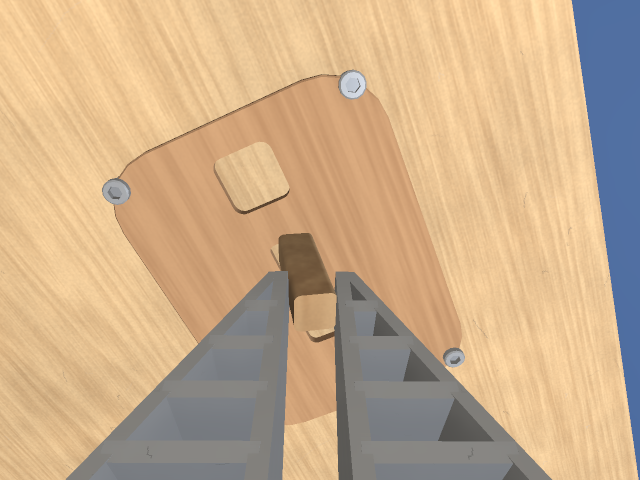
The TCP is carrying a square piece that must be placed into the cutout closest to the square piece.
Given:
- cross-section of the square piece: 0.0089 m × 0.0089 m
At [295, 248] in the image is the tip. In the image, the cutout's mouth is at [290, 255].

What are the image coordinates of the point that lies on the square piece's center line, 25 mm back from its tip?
[312, 303]

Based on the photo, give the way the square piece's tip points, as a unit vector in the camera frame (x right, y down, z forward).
[-0.18, -0.44, 0.88]

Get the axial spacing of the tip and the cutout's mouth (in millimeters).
4.8 mm

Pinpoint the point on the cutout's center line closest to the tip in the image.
[290, 263]

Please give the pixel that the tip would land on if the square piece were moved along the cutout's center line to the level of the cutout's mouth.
[295, 241]

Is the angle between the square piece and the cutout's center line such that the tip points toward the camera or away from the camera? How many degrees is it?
Toward, 2°

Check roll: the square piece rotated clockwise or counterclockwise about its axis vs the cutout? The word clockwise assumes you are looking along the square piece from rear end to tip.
Clockwise

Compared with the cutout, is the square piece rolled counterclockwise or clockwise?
Clockwise

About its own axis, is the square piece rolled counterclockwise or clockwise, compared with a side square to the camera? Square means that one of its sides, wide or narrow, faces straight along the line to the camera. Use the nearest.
Clockwise

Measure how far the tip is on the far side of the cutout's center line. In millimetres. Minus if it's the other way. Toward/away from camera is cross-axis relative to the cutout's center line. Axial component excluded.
-4.3

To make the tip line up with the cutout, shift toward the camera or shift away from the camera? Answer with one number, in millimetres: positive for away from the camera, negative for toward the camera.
+4.3

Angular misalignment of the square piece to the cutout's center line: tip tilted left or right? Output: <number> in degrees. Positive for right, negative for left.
-8

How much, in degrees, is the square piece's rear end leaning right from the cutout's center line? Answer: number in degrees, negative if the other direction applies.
+8
